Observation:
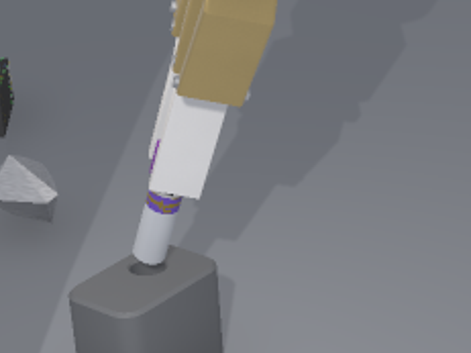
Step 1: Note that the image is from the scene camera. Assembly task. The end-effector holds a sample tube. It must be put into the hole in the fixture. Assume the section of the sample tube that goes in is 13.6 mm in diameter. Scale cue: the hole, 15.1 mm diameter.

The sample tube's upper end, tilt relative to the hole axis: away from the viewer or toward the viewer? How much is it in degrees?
11 degrees toward
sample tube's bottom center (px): (148, 255)
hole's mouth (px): (147, 266)
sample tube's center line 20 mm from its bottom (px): (159, 216)
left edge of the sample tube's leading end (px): (133, 253)
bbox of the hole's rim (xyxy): [129, 257, 166, 274]
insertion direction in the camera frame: [0.11, 0.86, 0.49]
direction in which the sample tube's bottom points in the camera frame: [-0.19, 0.75, 0.63]
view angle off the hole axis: 63 degrees
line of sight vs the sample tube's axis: 54 degrees
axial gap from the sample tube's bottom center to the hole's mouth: 4.8 mm
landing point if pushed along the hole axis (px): (149, 266)
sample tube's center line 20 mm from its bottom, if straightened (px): (144, 211)
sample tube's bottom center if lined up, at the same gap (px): (146, 255)
